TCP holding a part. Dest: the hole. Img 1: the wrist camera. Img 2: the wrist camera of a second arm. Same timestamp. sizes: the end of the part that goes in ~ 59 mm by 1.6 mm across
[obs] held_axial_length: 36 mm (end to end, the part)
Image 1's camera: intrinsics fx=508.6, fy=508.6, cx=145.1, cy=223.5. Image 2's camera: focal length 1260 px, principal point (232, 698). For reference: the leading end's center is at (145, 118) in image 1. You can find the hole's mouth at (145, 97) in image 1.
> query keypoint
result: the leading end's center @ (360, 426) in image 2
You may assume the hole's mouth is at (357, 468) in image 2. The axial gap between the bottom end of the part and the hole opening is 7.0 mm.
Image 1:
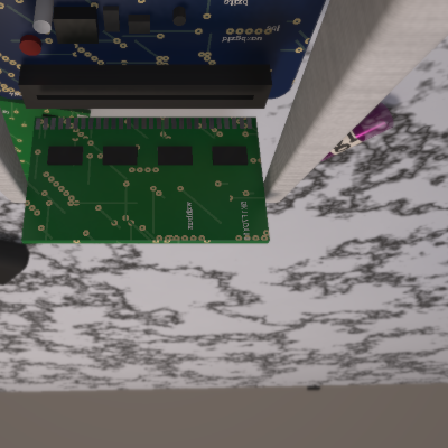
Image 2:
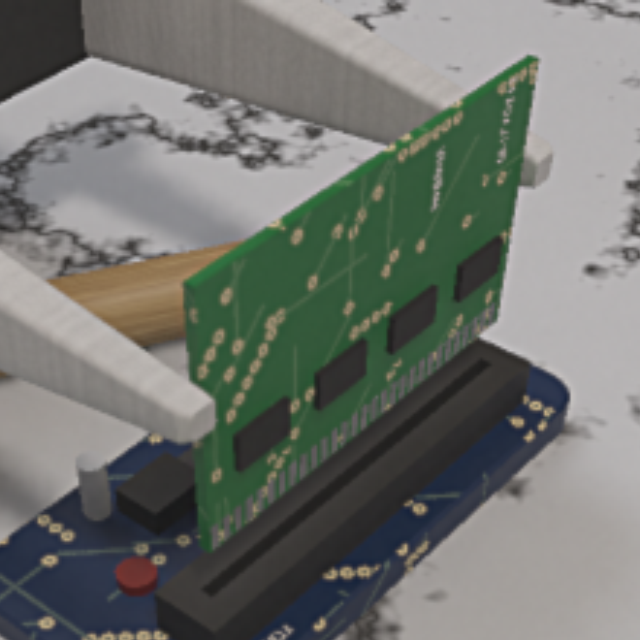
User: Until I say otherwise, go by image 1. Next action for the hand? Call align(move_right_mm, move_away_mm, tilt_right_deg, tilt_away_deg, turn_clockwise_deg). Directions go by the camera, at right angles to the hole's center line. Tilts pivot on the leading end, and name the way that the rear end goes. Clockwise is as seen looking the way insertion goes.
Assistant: align(-0.1, 0.0, 0, 0, 0)
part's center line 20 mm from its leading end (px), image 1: (145, 183)
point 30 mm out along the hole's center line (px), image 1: (145, 193)
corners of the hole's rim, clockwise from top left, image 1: (38, 94), (252, 94), (250, 99), (39, 99)
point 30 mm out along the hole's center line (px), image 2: (370, 267)
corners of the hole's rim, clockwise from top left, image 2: (203, 587), (478, 360), (489, 365), (215, 594)
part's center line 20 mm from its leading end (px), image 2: (369, 290)
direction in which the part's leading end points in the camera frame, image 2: [0.03, 0.62, 0.78]
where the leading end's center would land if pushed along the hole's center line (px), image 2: (357, 468)
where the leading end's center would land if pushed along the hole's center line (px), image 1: (145, 97)
